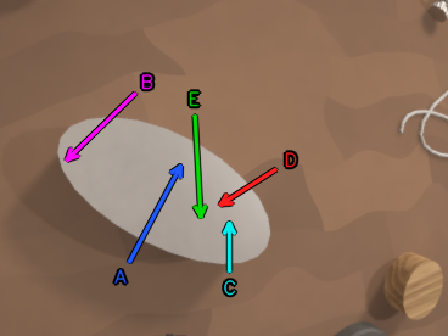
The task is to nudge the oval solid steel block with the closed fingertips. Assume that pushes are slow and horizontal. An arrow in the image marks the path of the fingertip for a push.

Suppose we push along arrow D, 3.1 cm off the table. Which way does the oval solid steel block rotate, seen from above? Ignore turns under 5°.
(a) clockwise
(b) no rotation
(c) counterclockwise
a
